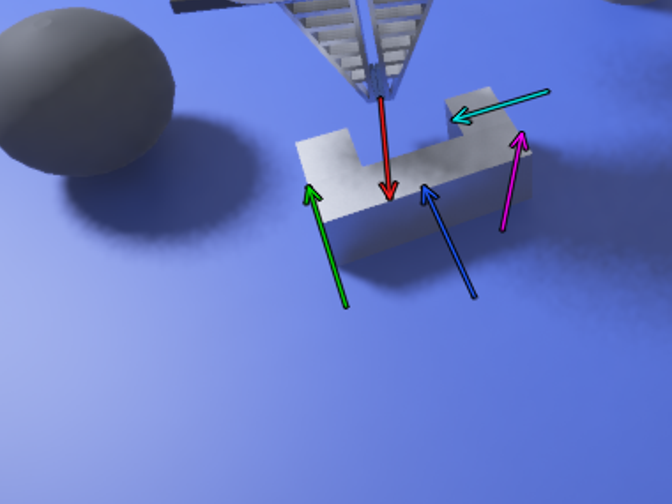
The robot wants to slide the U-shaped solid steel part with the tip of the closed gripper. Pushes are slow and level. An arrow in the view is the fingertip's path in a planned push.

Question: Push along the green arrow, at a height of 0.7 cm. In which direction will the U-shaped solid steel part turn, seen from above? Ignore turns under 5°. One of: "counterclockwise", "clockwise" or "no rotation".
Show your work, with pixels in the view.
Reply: The push goes from (346, 306) to (308, 187).
In the view, it goes mostly up.
The center of mass is at (419, 177). Projected to the push's height, it's at (421, 188).
The push's line passes left of the center of mass.
Pushing up, left of the center of mass, turns it clockwise.
Answer: clockwise
